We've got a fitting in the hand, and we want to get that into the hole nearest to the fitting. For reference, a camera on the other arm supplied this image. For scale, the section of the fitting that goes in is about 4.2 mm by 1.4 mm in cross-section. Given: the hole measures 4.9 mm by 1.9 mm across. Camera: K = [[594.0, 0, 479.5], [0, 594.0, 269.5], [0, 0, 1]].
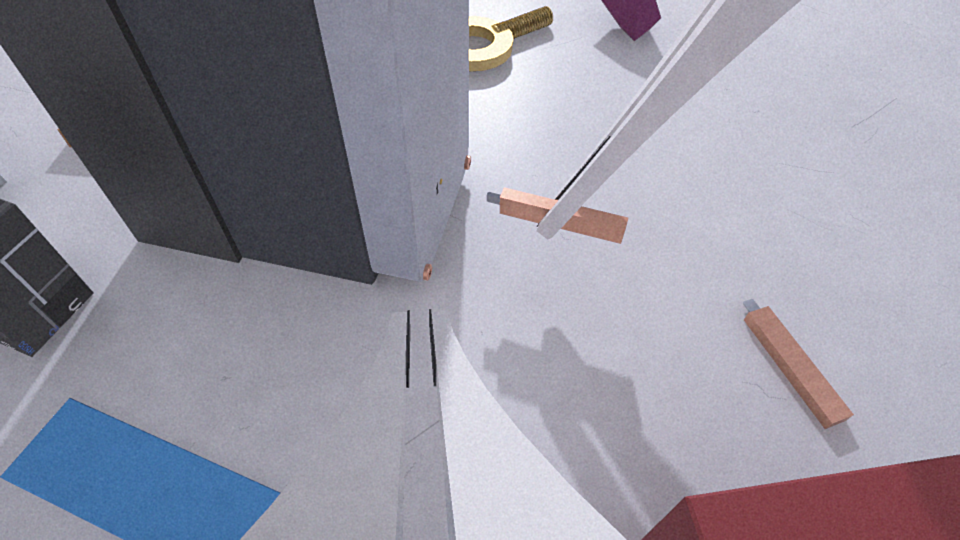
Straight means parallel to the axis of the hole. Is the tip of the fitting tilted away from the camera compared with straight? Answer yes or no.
yes
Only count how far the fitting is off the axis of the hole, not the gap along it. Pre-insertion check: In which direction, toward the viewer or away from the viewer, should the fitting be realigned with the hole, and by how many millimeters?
Toward the viewer, 5.3 mm
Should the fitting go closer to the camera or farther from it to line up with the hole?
Closer
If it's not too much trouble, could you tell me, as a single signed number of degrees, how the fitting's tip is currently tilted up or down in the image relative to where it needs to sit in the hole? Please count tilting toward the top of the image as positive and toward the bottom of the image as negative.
+3°
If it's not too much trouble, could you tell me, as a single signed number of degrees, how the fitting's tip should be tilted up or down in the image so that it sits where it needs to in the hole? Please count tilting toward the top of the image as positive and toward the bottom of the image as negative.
-3°
